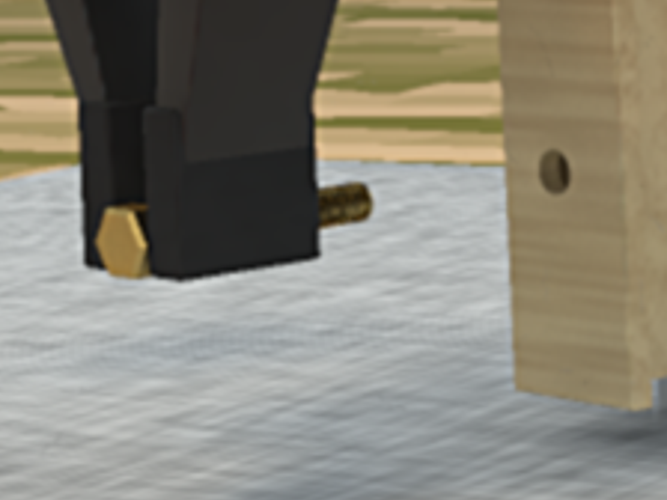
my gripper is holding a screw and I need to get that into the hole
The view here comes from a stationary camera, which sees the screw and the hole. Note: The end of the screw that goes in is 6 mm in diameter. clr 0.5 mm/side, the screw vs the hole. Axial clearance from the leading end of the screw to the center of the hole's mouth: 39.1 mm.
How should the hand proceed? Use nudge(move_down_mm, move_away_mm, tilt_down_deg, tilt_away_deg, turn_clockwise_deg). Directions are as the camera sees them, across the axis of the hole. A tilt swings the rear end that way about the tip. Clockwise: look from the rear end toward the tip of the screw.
nudge(0.1, 1.2, -1, 2, 0)
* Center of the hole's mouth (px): (554, 172)
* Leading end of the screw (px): (360, 201)
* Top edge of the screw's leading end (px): (357, 181)
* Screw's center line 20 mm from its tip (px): (255, 220)
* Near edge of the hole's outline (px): (569, 169)
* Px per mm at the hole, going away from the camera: 4.5
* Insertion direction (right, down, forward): [0.77, -0.03, 0.64]
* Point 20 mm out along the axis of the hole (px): (455, 187)
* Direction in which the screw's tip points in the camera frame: [0.74, -0.04, 0.67]
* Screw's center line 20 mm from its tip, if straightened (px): (251, 218)
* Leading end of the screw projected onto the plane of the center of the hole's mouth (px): (559, 170)
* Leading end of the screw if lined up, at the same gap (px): (355, 203)
